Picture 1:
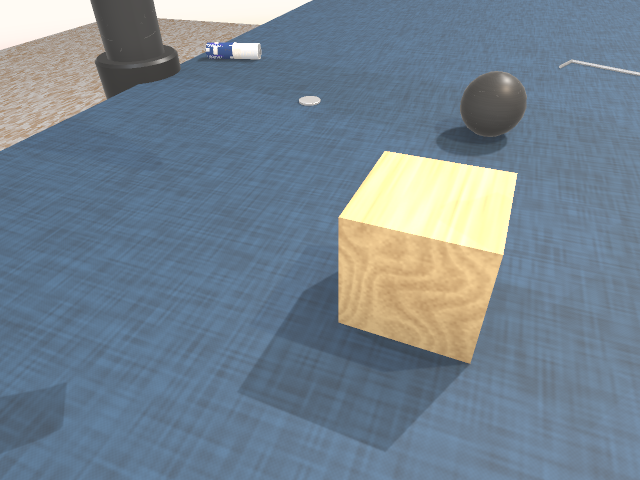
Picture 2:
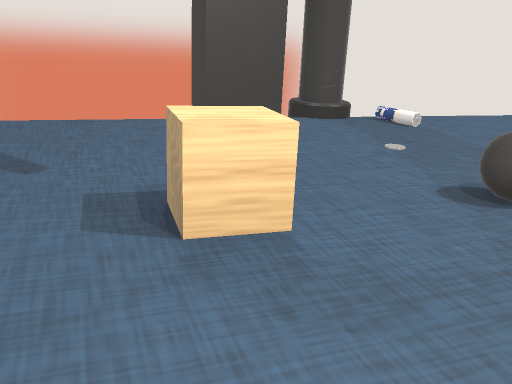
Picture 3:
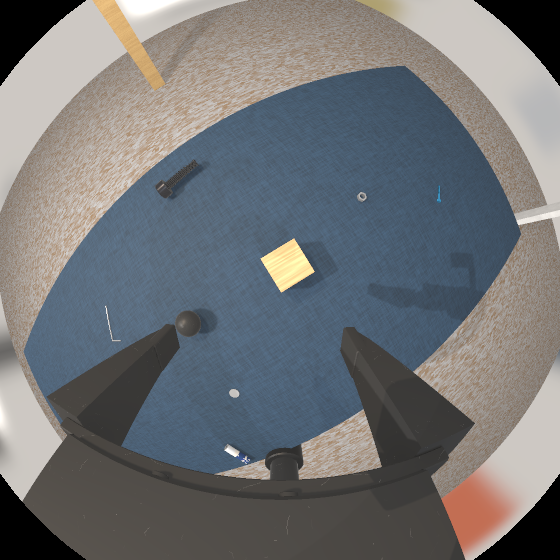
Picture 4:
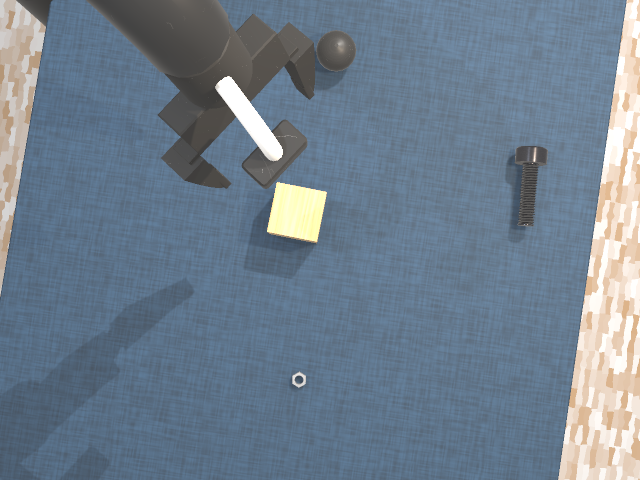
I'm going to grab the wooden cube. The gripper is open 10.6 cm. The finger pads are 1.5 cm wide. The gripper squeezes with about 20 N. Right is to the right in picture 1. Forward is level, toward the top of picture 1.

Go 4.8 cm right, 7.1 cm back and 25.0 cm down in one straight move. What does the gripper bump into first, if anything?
The wooden cube
